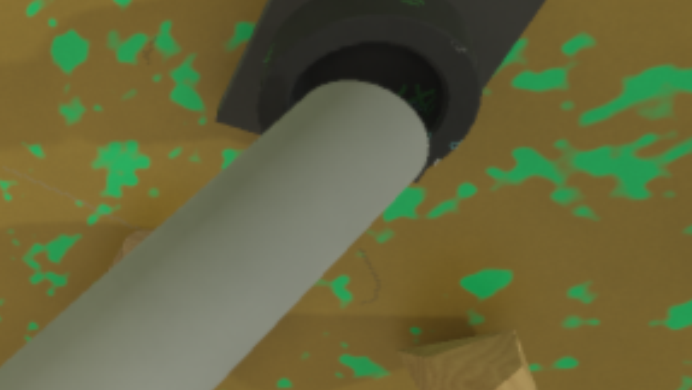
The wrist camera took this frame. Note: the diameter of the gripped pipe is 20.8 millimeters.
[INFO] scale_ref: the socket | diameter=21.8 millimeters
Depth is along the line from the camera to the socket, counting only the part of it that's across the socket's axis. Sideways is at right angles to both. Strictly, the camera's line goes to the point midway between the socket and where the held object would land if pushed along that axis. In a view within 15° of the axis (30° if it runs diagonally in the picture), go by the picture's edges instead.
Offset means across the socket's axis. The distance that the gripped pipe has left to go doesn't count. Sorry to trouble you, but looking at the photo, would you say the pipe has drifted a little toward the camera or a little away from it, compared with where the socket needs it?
away

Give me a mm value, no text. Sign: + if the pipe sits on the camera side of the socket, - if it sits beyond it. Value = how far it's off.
-3.2

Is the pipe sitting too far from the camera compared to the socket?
Yes

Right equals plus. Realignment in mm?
0.9 mm

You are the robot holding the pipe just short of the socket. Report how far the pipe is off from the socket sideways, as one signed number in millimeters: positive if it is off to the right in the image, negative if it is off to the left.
-0.9 mm

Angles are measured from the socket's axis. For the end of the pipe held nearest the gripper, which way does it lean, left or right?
left
